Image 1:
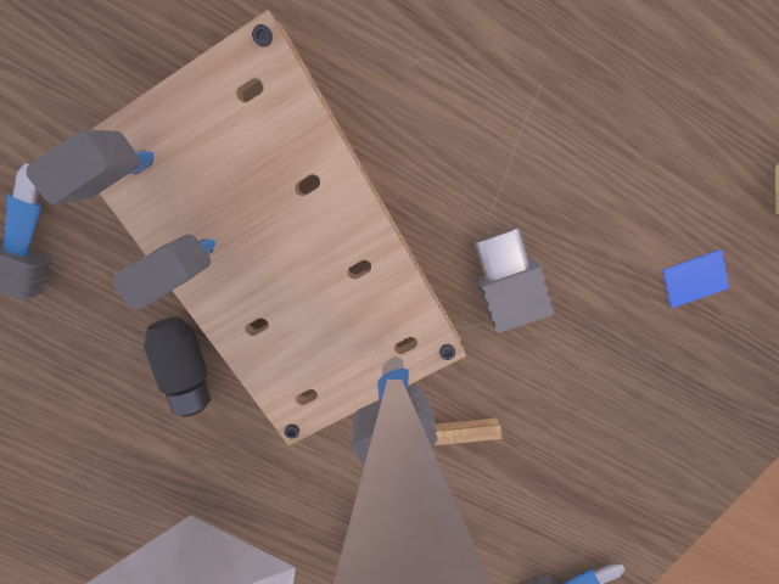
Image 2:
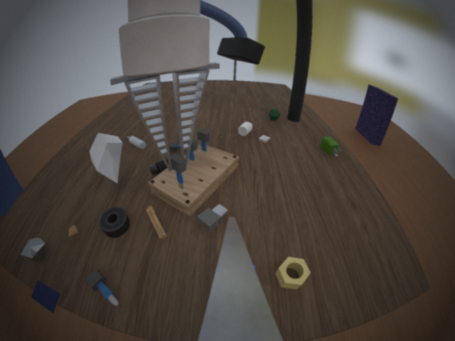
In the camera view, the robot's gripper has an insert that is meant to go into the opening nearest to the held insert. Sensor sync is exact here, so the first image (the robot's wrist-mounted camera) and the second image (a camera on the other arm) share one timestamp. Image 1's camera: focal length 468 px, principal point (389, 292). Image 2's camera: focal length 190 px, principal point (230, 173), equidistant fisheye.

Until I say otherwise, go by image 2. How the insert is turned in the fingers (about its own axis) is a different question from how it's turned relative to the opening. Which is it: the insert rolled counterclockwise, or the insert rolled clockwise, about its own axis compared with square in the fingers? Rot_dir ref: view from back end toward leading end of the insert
counterclockwise
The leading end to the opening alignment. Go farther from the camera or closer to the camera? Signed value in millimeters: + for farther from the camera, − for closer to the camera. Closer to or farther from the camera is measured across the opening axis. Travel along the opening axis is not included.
-4.4
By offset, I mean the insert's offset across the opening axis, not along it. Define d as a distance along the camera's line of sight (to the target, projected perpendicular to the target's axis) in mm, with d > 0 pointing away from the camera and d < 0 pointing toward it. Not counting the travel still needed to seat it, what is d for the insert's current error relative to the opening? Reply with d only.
4.4
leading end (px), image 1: (392, 359)
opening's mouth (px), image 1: (405, 346)
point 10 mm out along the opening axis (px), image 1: (406, 357)
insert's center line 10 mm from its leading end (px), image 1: (392, 372)
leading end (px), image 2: (181, 188)
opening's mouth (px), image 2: (185, 193)
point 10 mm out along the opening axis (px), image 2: (184, 188)
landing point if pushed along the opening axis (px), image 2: (182, 192)
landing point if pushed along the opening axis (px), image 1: (392, 352)
